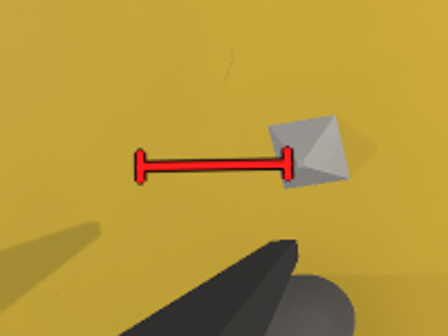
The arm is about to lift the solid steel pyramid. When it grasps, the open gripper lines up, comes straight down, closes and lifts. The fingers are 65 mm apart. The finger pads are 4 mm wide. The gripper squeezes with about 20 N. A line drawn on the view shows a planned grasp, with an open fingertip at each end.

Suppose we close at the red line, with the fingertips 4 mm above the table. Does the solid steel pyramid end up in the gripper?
No
